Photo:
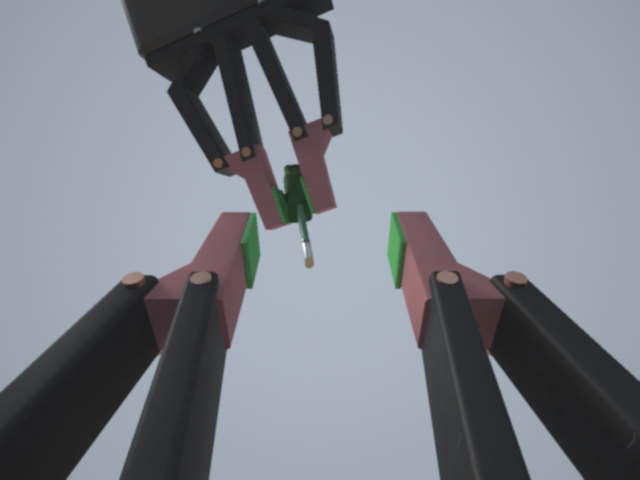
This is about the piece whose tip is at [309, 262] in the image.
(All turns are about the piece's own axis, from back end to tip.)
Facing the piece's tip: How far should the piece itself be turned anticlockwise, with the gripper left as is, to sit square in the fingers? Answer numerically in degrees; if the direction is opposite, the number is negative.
19.6
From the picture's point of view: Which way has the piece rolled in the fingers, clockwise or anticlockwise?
clockwise
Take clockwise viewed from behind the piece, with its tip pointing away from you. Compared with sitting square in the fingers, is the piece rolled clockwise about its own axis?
no
